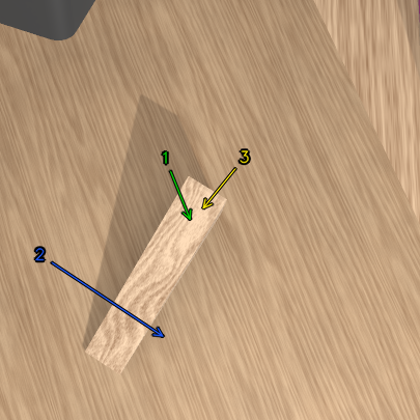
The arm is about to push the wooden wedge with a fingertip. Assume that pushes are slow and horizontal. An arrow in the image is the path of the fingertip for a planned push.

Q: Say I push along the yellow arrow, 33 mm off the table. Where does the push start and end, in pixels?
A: From [235, 168] to [203, 207]

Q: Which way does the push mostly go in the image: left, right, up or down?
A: down

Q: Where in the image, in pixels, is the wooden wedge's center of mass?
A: [169, 255]

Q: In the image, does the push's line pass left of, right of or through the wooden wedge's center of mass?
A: Through it

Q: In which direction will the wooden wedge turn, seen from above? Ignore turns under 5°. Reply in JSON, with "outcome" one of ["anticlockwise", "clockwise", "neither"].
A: {"outcome": "neither"}
